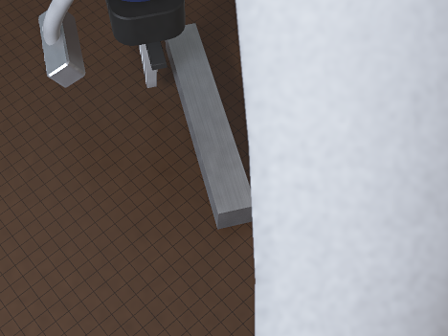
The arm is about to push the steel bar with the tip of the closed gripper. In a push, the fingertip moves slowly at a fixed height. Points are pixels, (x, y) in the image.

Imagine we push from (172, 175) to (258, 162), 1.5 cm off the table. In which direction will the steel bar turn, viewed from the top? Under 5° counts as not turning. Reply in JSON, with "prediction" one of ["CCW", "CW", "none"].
{"prediction": "CCW"}
